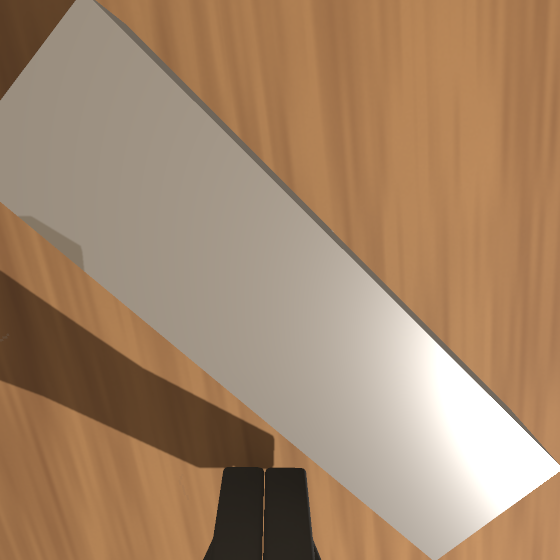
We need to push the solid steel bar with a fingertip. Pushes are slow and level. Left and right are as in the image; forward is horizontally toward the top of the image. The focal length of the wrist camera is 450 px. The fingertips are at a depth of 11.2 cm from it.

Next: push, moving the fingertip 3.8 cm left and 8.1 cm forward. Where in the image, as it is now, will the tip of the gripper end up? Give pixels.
(66, 146)

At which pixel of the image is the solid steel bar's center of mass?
(292, 313)

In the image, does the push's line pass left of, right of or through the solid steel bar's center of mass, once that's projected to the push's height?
Left of it

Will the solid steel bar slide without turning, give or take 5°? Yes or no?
No

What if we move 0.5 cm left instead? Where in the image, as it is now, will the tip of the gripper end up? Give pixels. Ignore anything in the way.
(244, 483)

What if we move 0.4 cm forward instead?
(264, 471)

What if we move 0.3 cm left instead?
(251, 483)
